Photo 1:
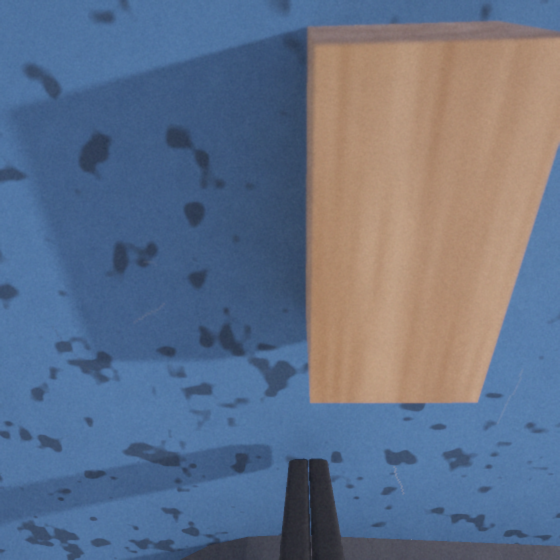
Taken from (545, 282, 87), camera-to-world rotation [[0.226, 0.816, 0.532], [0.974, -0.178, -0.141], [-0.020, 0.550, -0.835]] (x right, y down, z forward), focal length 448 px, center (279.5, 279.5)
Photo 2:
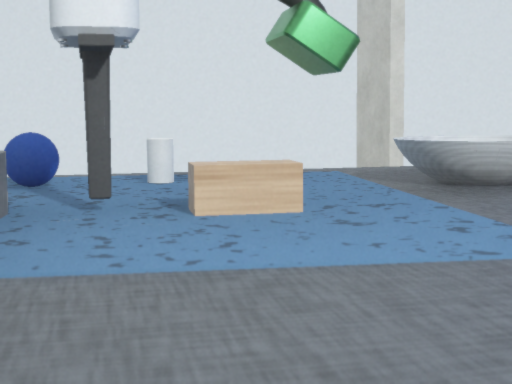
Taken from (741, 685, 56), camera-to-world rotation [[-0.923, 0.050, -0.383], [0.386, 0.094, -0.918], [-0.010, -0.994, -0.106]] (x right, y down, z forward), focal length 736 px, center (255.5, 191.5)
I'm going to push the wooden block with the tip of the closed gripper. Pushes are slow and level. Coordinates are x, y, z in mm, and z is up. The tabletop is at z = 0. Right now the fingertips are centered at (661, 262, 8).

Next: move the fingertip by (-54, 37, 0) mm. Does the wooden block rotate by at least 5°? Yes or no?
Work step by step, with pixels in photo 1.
The push goes from (308, 469) to (429, 302).
In photo 1, it goes mostly up.
The center of mass is at (397, 225). Projected to the push's height, it's at (391, 211).
The push's line passes right of the center of mass.
Pushing up, right of the center of mass, turns it counterclockwise.
Answer: Yes

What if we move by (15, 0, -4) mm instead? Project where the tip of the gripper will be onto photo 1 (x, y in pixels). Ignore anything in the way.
(316, 486)
